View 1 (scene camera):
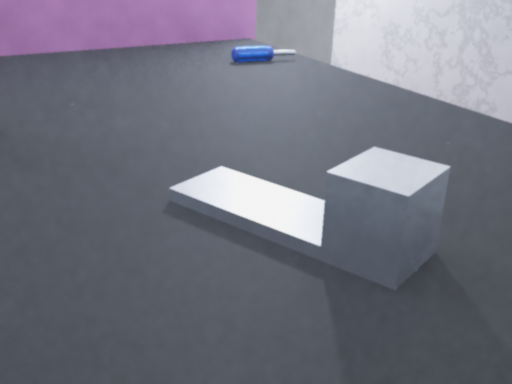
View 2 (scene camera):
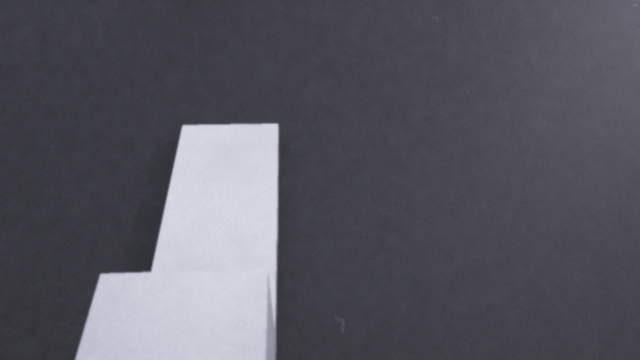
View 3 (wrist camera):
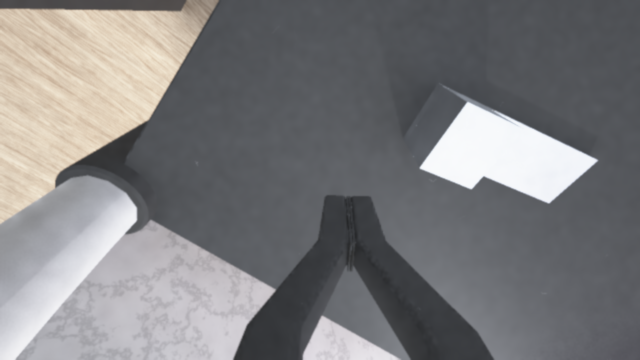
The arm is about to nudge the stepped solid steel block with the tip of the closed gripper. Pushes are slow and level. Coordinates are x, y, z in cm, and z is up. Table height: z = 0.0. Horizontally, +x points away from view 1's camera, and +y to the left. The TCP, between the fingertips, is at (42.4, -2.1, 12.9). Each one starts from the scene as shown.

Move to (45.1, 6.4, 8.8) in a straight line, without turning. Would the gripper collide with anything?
No

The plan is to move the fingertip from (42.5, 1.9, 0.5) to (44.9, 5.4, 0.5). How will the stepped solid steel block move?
It slides along with almost no turn.

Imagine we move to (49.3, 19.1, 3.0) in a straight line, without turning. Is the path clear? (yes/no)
yes

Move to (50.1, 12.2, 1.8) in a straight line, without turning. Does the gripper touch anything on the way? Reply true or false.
true

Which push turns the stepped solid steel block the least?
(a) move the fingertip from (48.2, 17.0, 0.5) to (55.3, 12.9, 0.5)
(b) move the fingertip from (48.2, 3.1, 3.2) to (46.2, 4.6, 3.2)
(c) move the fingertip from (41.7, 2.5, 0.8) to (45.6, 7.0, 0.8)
(c)

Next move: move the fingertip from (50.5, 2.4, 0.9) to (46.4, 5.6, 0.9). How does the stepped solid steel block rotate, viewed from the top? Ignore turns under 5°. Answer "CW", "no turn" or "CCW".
CW

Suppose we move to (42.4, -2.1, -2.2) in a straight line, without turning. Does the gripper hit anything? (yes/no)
yes

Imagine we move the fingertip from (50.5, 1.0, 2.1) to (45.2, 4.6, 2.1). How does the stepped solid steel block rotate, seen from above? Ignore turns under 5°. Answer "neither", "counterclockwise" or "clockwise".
clockwise

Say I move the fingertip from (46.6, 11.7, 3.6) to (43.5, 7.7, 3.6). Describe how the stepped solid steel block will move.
It slides, and turns counterclockwise by about 25° (seen from above).

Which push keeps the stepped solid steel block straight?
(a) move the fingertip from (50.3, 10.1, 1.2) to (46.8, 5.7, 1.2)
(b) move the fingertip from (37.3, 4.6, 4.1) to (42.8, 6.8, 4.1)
(b)
